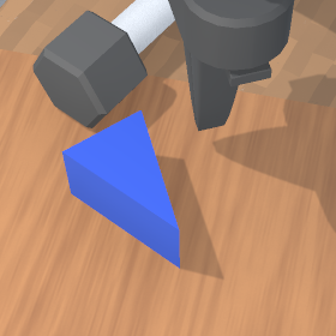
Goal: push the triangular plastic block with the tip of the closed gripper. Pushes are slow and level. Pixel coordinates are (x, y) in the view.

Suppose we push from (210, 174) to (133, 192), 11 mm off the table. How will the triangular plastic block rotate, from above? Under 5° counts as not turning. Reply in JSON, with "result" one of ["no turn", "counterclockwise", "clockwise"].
{"result": "no turn"}
